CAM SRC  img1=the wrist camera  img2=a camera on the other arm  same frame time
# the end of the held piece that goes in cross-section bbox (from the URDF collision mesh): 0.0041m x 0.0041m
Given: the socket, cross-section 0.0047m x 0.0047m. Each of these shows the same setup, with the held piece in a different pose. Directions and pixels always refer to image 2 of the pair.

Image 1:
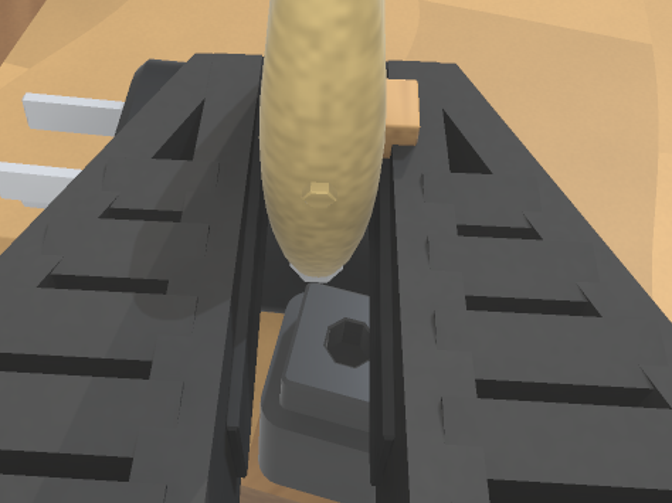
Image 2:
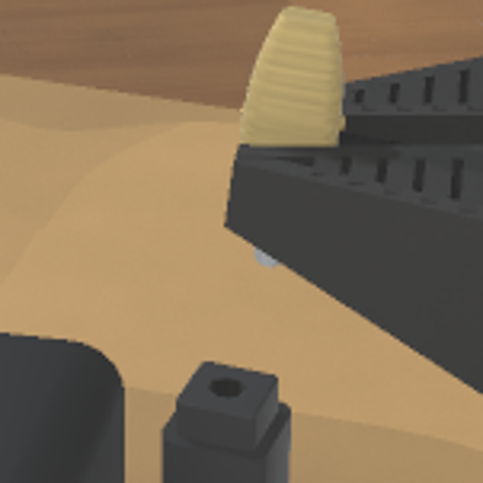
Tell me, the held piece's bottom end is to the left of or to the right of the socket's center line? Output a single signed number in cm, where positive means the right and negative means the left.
0.52
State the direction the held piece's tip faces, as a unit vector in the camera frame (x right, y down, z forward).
[-0.09, 0.86, 0.51]
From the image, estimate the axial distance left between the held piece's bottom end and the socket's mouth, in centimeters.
2.38 cm

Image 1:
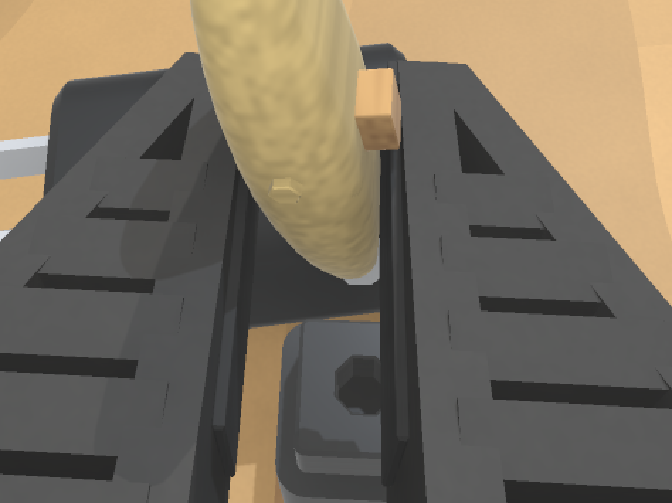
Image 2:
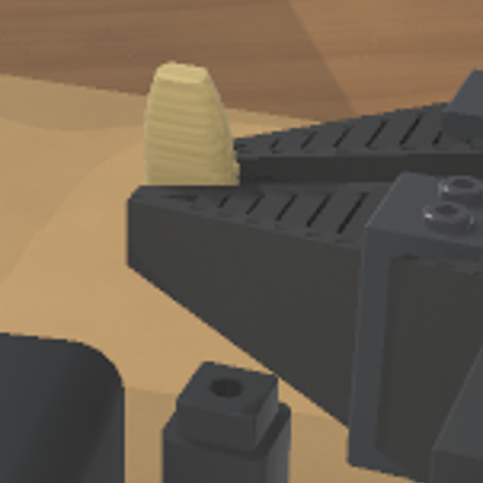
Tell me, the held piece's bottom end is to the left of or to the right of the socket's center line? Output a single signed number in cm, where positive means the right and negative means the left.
-0.39
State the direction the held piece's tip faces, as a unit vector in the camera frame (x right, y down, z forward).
[0.10, 0.80, 0.59]
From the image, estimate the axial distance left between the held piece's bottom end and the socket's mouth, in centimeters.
1.52 cm

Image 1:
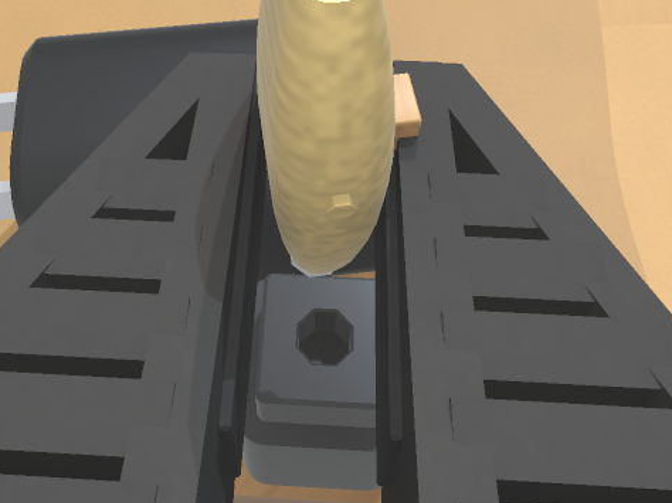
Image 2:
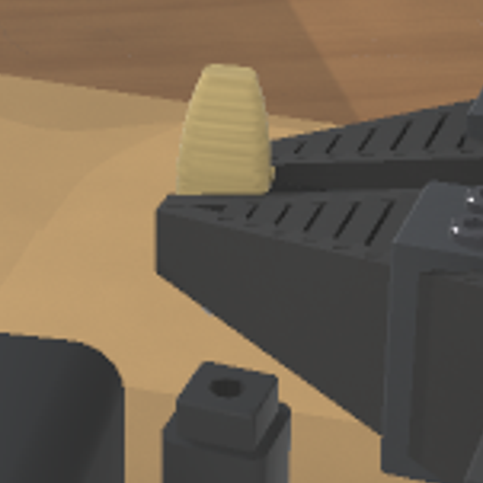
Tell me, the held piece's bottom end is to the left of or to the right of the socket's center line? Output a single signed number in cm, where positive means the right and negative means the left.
-0.19
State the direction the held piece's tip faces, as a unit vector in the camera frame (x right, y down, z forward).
[-0.03, 0.89, 0.46]
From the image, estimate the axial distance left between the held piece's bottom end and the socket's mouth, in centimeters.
1.30 cm

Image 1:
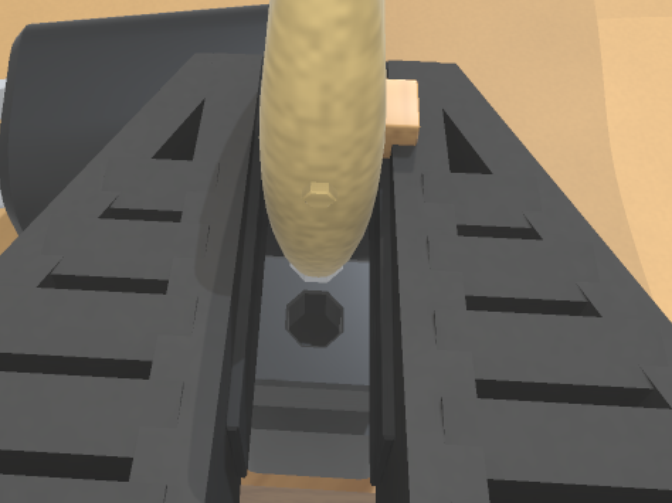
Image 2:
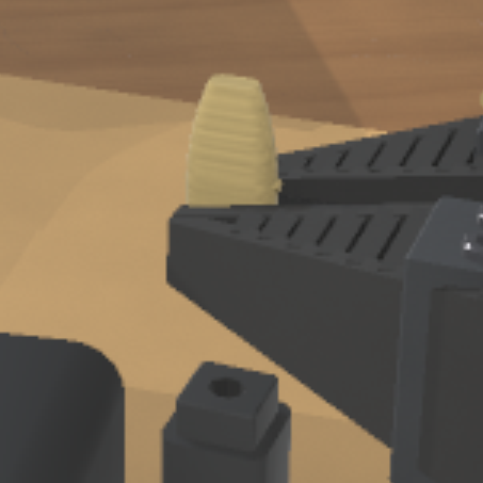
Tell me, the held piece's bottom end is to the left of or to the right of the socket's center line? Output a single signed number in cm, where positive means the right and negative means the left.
0.00
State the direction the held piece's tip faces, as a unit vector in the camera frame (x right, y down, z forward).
[0.01, 0.89, 0.45]
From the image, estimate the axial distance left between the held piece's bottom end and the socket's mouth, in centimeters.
1.12 cm
